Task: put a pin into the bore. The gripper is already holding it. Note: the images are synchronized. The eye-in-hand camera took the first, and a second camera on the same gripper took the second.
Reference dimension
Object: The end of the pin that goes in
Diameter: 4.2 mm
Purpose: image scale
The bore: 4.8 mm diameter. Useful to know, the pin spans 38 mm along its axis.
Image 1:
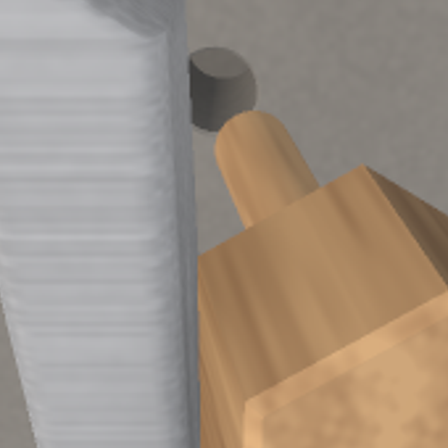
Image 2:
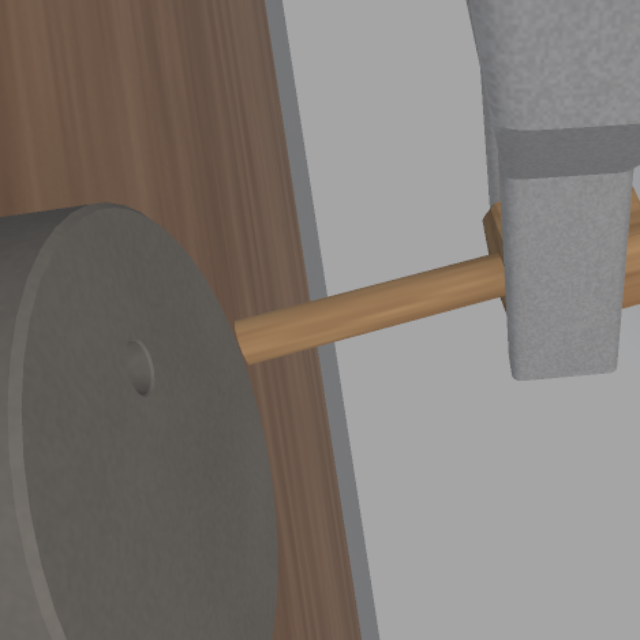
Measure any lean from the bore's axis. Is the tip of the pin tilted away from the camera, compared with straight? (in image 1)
Yes

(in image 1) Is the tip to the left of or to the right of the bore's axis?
right

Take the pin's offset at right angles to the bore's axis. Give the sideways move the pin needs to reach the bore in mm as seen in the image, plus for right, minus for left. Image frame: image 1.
-2 mm

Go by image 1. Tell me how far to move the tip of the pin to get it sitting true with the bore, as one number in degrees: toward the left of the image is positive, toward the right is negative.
-9.6°

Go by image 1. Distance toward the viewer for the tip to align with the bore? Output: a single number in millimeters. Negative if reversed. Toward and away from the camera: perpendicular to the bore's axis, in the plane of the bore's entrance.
0

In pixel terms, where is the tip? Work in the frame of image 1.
x=253, y=149

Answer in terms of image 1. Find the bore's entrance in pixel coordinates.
x=215, y=92

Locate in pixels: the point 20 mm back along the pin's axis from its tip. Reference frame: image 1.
x=324, y=289

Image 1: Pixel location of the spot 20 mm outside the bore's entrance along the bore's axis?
x=198, y=218

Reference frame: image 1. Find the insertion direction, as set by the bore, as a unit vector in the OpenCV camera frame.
[-0.01, -0.55, 0.84]

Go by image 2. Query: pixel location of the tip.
x=242, y=342

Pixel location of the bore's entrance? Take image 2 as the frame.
x=140, y=367

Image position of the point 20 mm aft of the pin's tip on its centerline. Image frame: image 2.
x=453, y=286

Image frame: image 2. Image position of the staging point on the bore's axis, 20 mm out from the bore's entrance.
x=366, y=333

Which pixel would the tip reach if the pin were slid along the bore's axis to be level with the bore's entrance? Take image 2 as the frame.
x=149, y=357

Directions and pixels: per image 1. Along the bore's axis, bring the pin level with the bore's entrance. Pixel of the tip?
x=255, y=101

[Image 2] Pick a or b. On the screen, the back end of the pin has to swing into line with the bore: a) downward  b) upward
a
